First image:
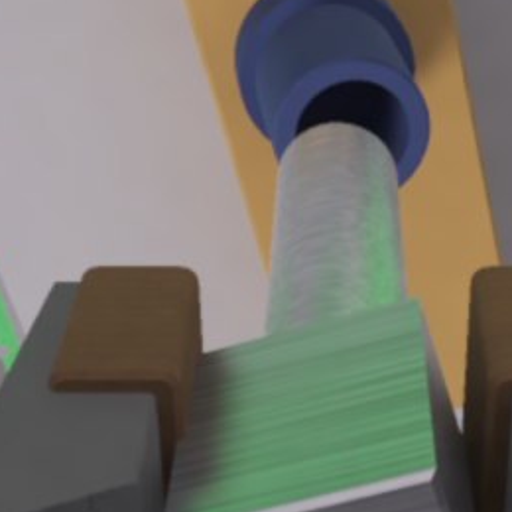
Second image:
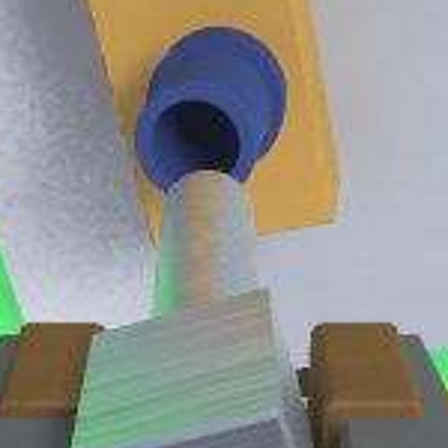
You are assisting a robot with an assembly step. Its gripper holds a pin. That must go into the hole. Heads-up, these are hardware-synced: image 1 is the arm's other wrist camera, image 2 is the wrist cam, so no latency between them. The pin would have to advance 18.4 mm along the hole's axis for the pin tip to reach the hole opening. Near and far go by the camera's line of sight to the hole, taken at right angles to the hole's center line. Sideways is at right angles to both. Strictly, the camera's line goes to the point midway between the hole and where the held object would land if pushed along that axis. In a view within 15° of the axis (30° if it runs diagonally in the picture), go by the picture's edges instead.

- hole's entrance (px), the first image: (352, 135)
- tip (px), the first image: (337, 179)
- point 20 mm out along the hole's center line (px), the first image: (384, 212)
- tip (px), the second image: (207, 214)
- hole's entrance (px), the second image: (195, 145)
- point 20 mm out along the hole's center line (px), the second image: (169, 193)
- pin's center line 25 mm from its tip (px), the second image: (206, 299)
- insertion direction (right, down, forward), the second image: [0.15, -0.53, 0.83]
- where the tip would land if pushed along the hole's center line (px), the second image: (226, 168)
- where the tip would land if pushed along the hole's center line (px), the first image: (311, 111)

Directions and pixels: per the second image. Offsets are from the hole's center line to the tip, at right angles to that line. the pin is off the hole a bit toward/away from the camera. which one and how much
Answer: away, 1.0 mm

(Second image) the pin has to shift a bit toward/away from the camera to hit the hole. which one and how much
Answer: toward, 1.0 mm

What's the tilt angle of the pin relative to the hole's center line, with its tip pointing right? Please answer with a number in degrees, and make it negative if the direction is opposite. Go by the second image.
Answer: -8

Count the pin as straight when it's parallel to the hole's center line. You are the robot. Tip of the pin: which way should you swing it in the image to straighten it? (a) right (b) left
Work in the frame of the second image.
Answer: a

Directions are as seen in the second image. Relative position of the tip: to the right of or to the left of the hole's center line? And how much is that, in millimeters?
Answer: 5.6 mm right

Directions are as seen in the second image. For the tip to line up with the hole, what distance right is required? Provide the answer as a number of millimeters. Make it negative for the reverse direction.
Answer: -5.6

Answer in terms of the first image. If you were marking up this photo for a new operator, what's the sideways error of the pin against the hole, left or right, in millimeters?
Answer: Left, 3.3 mm

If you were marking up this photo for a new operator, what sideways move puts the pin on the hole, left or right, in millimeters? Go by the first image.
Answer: Right, 3.3 mm
